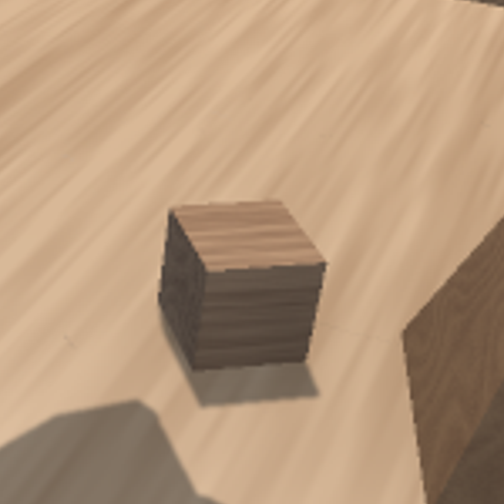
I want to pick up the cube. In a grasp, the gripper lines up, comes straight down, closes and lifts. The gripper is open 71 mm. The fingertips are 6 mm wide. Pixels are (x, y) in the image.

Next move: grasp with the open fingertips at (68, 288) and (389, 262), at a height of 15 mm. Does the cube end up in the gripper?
Yes
